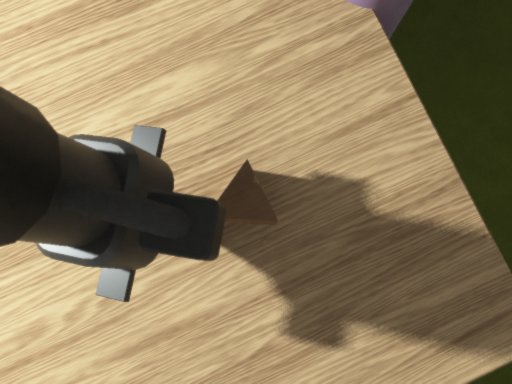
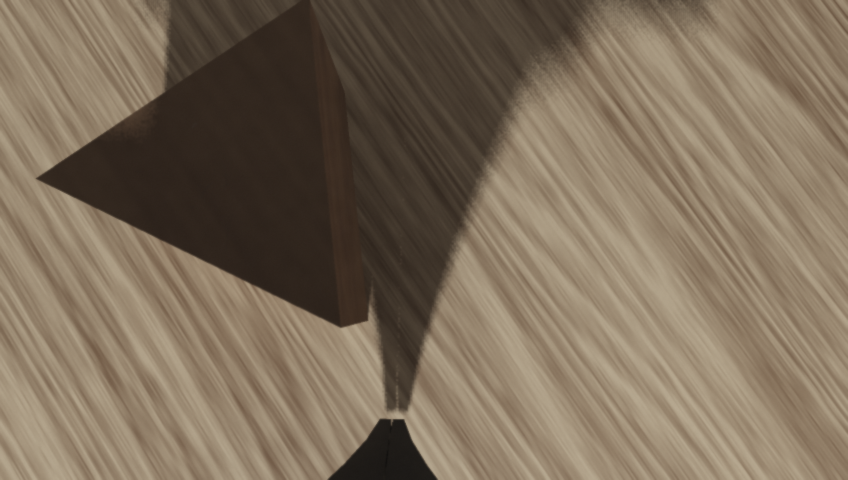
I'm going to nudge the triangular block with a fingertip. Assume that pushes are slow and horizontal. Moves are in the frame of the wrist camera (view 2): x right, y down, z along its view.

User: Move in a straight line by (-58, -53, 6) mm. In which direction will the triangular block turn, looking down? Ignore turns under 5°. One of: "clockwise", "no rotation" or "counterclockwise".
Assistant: clockwise
